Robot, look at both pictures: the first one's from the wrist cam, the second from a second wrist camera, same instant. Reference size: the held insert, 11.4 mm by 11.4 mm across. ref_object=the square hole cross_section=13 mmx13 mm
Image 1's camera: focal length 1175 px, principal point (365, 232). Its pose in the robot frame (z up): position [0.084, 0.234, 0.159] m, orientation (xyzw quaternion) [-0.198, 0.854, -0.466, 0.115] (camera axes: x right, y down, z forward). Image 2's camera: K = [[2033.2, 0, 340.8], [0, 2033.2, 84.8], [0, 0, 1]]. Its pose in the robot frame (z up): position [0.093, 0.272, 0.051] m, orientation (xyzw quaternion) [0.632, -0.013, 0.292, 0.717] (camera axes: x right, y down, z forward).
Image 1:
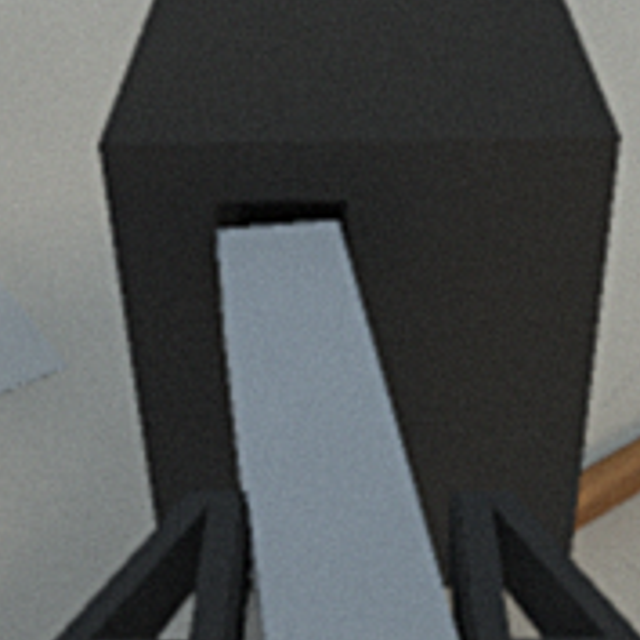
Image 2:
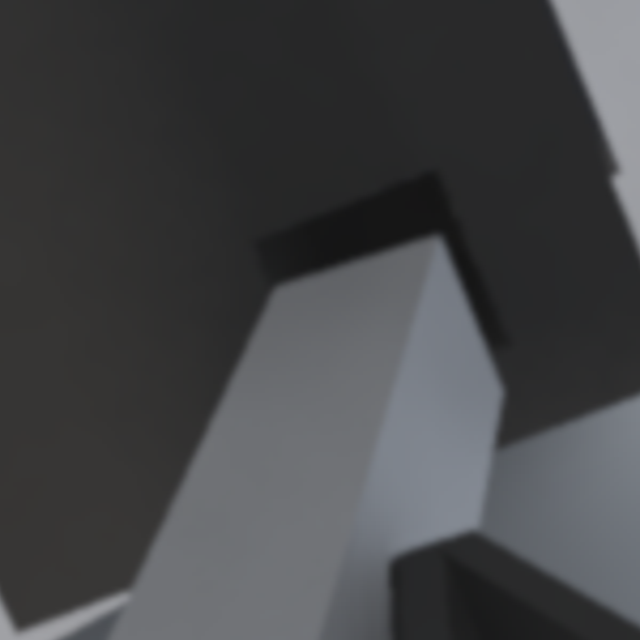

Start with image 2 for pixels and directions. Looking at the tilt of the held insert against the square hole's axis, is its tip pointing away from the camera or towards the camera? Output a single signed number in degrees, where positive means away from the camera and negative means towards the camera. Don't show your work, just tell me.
-4

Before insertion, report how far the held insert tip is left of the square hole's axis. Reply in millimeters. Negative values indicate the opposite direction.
-0.6

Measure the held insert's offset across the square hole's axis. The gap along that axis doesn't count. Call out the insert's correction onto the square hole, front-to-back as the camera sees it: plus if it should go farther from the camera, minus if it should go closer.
-1.3 mm

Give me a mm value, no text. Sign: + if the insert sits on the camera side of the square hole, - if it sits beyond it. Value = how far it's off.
-1.3
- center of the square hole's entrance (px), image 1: (282, 258)
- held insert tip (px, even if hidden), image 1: (279, 274)
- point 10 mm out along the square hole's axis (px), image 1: (277, 317)
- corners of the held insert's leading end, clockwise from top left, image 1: (221, 231), (332, 222), (333, 313), (228, 323)
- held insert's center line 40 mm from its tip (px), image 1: (339, 588)
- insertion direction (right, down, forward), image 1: [-0.01, -0.54, 0.84]
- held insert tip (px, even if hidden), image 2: (390, 336)
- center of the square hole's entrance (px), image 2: (381, 293)
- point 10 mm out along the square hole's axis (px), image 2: (381, 345)
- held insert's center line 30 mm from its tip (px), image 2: (312, 580)
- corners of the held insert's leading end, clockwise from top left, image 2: (284, 288), (436, 240), (495, 385), (345, 429)
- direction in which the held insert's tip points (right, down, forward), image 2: [0.15, -0.30, 0.94]
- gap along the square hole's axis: 4.9 mm
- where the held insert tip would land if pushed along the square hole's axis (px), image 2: (389, 311)
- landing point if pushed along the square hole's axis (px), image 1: (281, 246)

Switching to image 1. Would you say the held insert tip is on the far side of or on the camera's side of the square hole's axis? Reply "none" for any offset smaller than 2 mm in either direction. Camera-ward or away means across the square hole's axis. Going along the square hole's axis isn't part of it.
none

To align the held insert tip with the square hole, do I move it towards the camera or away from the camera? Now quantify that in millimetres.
away, 1.4 mm
